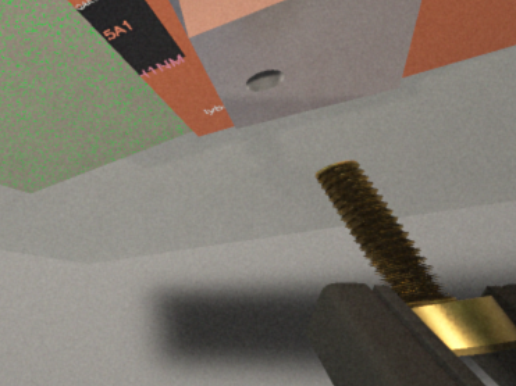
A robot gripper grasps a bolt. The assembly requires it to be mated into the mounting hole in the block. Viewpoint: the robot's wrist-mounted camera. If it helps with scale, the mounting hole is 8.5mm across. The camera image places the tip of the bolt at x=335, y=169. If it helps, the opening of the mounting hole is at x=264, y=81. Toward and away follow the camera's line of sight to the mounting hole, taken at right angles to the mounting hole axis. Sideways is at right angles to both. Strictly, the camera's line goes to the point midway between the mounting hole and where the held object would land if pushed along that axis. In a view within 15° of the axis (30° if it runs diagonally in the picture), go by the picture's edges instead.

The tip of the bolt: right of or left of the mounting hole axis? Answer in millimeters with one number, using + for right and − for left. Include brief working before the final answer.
Tip at x=335, y=169, mounting hole at x=264, y=81
Gap along the axis ≈ 23.2 mm
Pushed straight in, it lands at x=292, y=77
Its miss has a component of 26.7 px right
Scale that way ≈ 4.79 px/mm
Offset = 26.7 / 4.79 = 5.6 mm
Final answer: 5.6
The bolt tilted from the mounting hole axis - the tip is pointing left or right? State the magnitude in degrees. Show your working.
Tip at x=335, y=169
20 mm back along its center line: x=410, y=281
If it were straight, that would be at x=389, y=284
The difference has a component of 21.8 px right
At about 7.92 px/mm, that's 21.8 / 7.92 = 2.8 mm
Its back end leans asin(2.8 / 20) = 8° that way, so its tip points left
Final answer: 8° left
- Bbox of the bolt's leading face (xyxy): [314, 159, 357, 177]
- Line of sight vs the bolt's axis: 74°
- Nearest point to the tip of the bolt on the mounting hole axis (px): x=301, y=171
